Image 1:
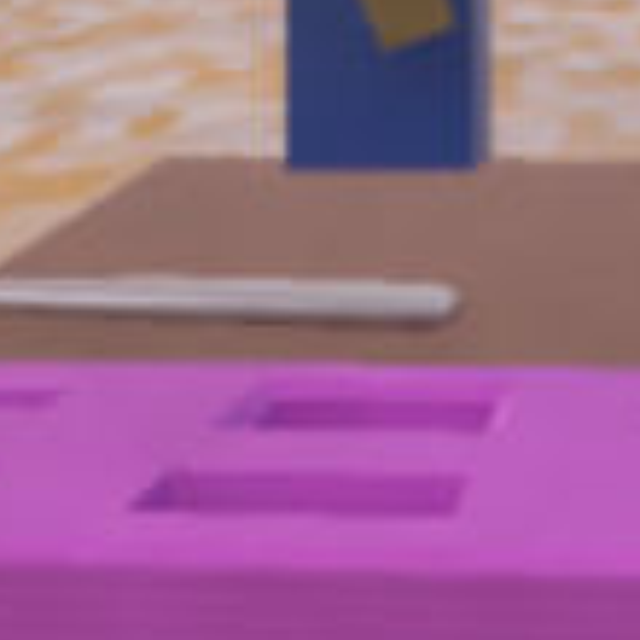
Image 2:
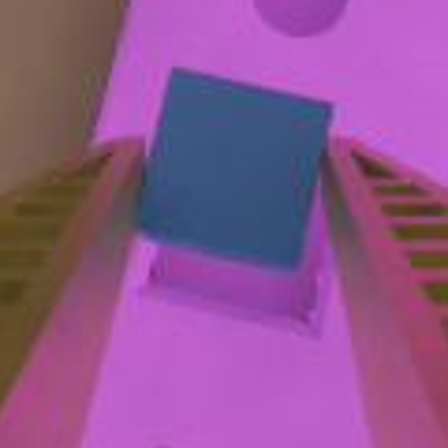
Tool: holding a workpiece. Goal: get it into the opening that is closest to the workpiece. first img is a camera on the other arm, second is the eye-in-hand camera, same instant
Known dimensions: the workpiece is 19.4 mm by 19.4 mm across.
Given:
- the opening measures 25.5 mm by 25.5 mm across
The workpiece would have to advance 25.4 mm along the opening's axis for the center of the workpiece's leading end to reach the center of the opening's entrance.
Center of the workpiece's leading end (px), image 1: (392, 165)
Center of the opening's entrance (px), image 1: (371, 403)
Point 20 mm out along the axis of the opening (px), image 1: (369, 217)
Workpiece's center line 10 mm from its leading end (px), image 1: (392, 71)
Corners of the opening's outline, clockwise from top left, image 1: (230, 424), (277, 381), (499, 384), (479, 428)
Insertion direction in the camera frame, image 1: [0.00, 0.98, 0.21]
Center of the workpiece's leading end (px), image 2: (237, 187)
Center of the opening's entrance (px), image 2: (247, 219)
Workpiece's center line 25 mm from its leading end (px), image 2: (233, 166)
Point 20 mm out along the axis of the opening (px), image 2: (245, 209)
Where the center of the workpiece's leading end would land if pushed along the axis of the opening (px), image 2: (240, 202)
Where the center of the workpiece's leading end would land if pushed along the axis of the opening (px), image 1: (394, 401)

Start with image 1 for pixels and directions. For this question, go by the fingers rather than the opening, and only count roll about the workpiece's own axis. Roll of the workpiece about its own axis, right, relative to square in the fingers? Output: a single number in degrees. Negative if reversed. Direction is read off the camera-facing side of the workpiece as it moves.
-13.3

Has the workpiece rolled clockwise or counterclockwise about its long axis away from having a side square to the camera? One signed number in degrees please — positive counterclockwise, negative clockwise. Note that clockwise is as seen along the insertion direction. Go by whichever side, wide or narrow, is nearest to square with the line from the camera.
-7.7

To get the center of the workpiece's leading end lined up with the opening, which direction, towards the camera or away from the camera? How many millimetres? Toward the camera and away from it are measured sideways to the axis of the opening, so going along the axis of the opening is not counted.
Towards, 1 mm

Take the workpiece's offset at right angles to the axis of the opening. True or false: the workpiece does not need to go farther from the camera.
True

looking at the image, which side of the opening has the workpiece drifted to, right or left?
right
